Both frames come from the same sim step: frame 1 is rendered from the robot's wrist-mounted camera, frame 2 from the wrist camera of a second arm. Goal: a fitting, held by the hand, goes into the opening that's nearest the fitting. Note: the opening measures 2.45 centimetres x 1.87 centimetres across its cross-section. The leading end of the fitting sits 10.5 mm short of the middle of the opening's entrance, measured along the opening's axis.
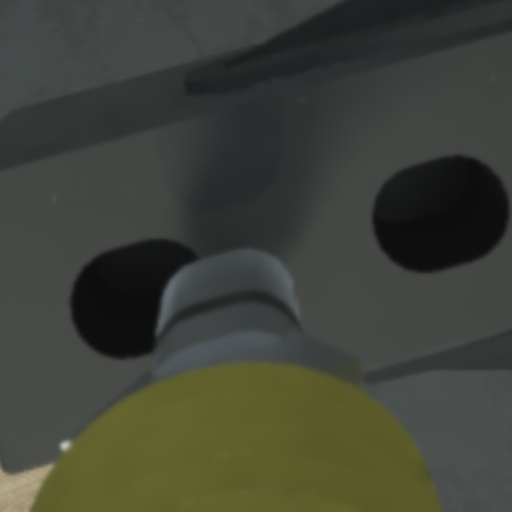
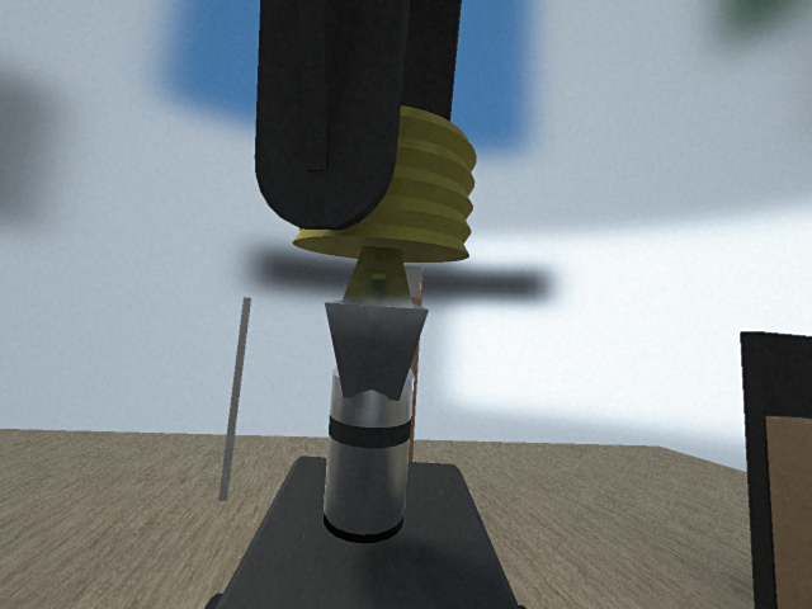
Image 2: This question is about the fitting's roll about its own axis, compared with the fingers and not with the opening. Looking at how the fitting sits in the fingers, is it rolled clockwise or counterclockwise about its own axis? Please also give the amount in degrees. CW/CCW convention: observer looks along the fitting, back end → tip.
17 deg counterclockwise
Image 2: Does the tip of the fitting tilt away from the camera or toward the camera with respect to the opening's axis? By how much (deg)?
0 deg
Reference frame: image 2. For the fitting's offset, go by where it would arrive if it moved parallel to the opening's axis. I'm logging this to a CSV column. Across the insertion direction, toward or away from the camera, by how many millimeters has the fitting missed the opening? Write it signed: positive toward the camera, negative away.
15.6
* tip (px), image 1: (228, 301)
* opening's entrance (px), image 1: (141, 298)
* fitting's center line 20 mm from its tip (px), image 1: (229, 371)
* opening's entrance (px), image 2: (364, 510)
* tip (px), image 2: (365, 502)
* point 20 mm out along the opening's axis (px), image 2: (370, 428)
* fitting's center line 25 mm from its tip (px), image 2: (373, 379)
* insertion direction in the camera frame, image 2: [-0.07, 1.00, 0.01]
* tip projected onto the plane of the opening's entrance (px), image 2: (361, 554)
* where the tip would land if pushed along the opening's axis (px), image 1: (228, 272)
